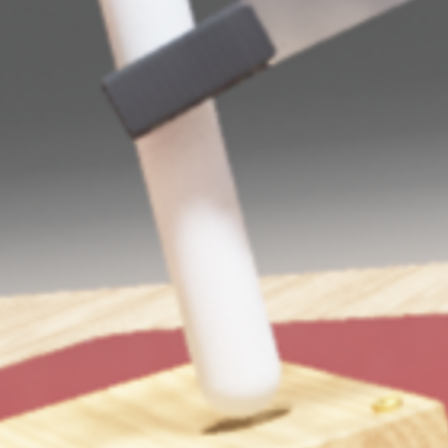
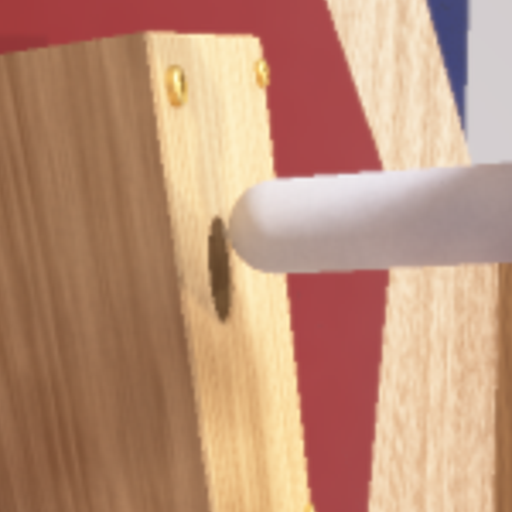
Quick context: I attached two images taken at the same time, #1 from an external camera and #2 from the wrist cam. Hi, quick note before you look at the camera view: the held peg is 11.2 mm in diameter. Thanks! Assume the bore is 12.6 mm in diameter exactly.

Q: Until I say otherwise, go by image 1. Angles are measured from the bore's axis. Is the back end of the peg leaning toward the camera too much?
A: No
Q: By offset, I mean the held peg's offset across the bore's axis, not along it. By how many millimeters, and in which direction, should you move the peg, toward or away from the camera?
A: 4.8 mm away from the camera
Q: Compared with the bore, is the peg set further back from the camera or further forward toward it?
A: Further forward
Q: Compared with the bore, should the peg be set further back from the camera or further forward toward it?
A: Further back
